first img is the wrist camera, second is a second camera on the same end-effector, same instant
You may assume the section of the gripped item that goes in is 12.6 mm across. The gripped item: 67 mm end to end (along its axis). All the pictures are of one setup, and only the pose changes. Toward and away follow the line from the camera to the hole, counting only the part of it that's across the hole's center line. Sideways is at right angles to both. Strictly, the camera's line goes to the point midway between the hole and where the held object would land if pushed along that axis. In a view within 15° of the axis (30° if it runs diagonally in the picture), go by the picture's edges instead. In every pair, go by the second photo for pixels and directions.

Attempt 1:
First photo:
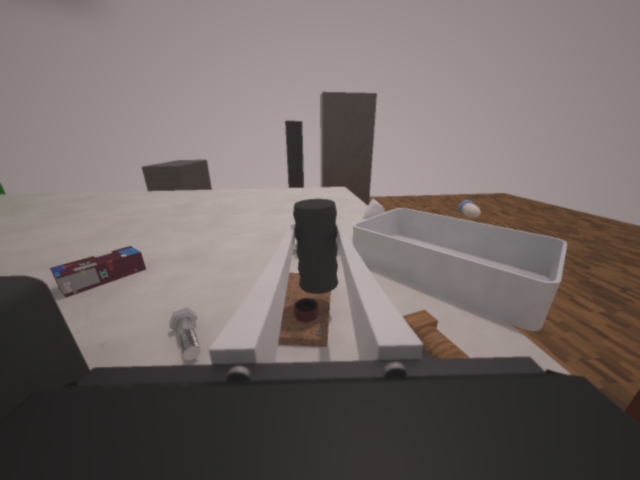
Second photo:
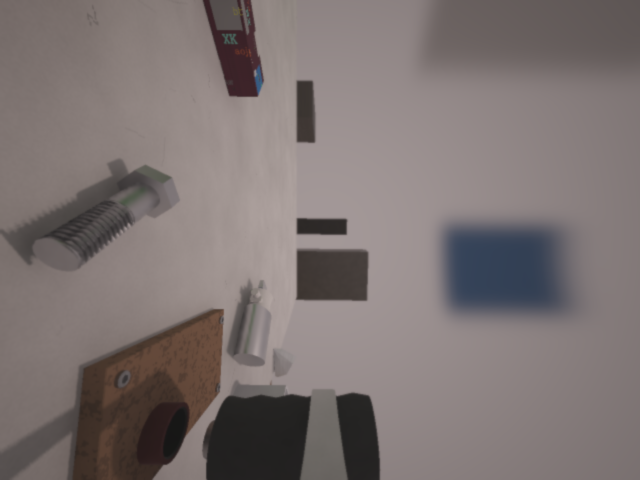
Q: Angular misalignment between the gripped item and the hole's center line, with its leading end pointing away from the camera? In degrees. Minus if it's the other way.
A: 1.9

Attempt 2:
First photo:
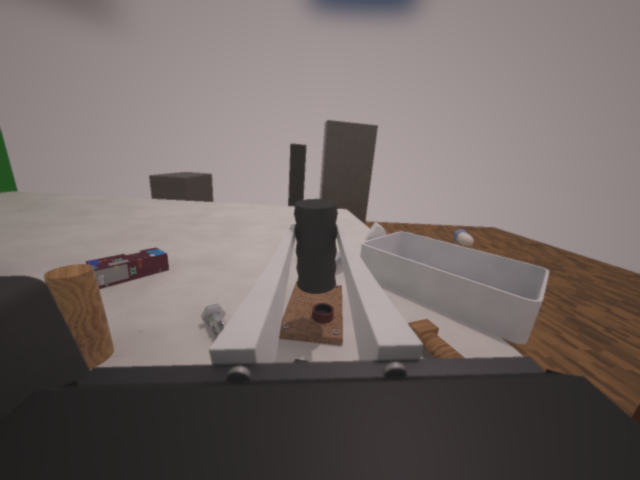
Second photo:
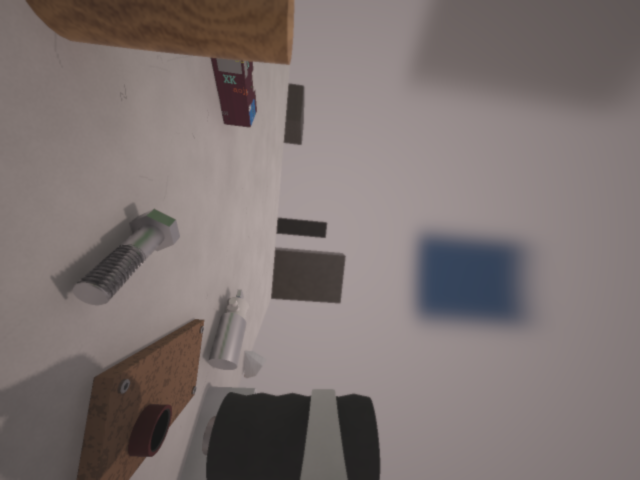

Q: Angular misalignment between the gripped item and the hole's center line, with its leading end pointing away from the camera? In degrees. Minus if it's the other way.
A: 6.8

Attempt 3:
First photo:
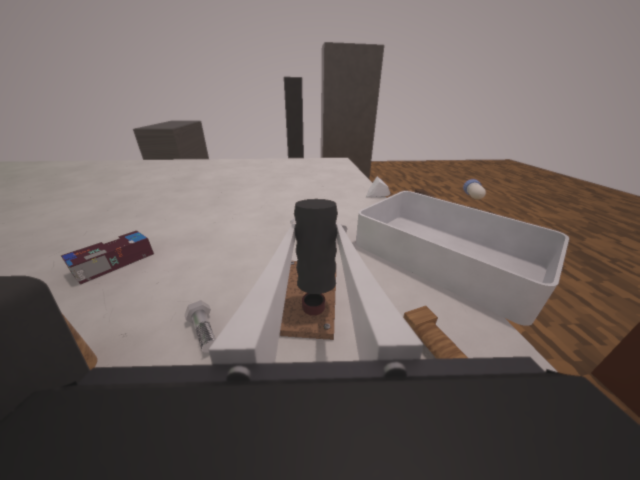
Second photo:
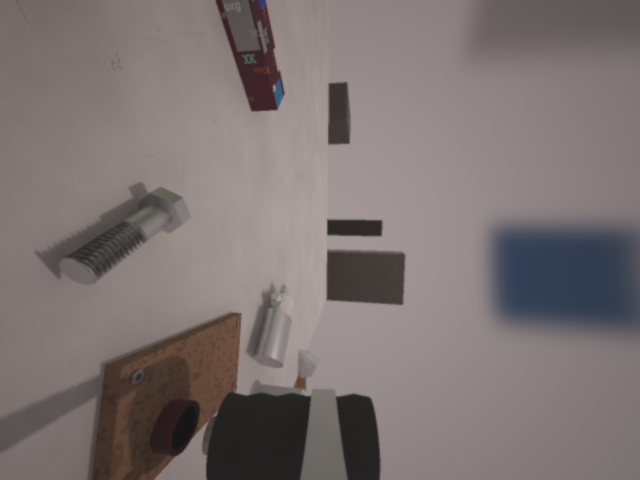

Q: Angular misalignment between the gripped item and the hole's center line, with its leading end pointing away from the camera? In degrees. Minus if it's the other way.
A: -5.7

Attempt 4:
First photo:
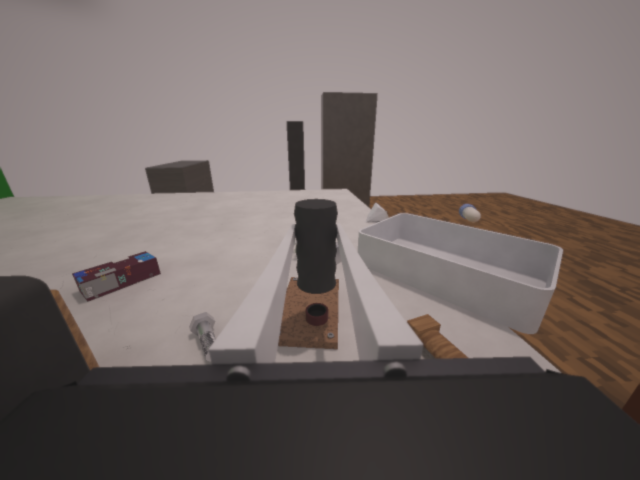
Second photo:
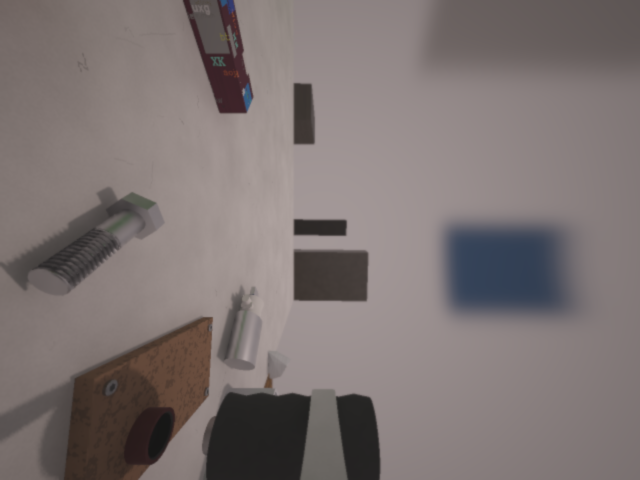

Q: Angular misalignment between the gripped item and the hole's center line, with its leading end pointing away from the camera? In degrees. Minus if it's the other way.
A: 0.0
